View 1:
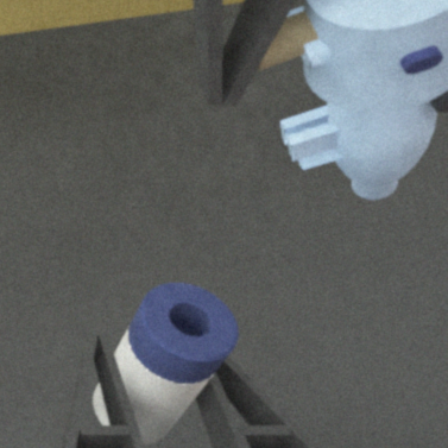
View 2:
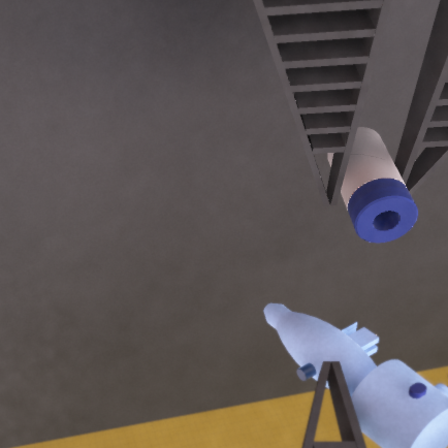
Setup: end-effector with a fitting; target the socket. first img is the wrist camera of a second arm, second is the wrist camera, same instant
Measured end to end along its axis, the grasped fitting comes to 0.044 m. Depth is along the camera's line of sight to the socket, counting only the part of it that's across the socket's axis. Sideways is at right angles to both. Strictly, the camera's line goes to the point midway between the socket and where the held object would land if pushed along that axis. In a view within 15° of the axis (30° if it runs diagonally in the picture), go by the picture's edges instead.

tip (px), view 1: (373, 191)
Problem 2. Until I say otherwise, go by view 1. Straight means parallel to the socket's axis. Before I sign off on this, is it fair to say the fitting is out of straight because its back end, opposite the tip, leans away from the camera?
No
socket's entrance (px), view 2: (386, 221)
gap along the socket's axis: 12 mm
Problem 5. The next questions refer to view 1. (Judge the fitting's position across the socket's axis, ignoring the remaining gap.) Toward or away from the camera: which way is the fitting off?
Away from the camera
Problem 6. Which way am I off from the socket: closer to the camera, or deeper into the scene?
Deeper into the scene.
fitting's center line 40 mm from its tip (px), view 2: (414, 422)
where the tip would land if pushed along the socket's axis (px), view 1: (331, 243)
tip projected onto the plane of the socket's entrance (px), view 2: (261, 272)
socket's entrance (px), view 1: (190, 318)
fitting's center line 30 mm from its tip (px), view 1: (383, 62)
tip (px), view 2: (268, 308)
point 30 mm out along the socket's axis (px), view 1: (286, 169)
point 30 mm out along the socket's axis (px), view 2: (432, 324)
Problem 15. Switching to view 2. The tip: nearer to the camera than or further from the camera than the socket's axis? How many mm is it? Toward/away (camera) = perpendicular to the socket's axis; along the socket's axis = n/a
further, 4 mm
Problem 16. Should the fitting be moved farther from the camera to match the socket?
No
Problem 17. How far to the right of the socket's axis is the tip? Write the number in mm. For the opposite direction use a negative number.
-30
